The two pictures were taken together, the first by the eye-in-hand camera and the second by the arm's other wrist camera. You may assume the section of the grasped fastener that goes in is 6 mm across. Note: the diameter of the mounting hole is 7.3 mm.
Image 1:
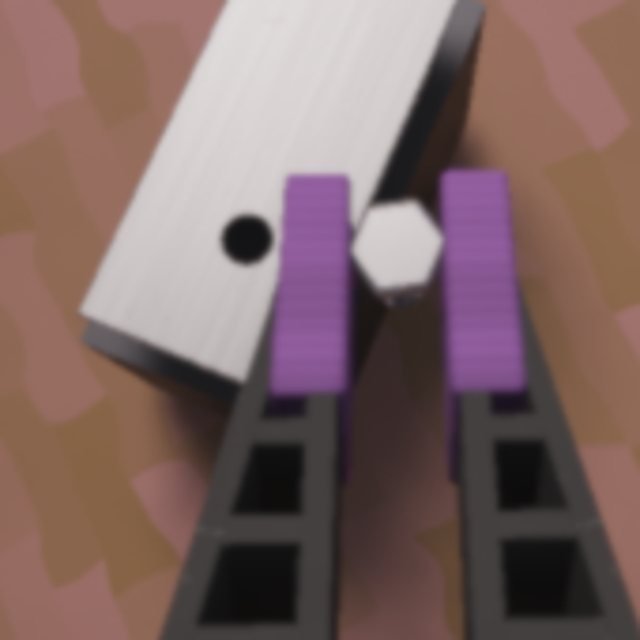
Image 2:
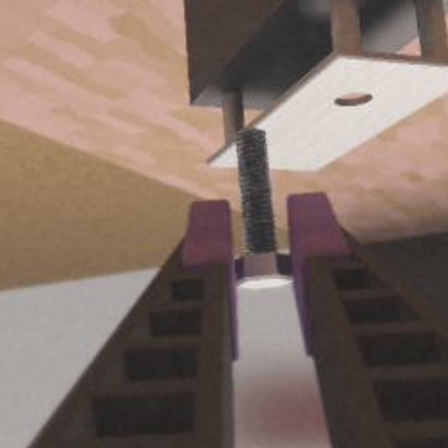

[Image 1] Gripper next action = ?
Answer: Move the grasped fastener 20 mm left and 7 mm toward the top of the picture. Then slide it straight in.
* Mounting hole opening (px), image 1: (247, 239)
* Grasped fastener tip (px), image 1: (400, 284)
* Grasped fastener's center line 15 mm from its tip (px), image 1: (398, 264)
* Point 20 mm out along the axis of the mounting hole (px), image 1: (228, 202)
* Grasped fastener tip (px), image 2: (250, 133)
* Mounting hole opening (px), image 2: (353, 99)
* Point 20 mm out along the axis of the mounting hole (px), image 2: (364, 202)
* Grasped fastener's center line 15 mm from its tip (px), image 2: (258, 214)
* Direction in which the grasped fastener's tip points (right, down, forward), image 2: [-0.07, -0.96, 0.27]
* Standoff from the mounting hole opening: 8 mm
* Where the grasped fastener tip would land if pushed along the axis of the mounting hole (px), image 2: (247, 94)
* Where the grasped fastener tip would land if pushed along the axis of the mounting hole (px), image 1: (400, 295)
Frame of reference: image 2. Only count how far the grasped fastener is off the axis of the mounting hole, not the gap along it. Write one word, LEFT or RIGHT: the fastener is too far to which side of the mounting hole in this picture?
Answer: LEFT
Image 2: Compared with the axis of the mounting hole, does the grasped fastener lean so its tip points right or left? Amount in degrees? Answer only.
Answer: 1° left
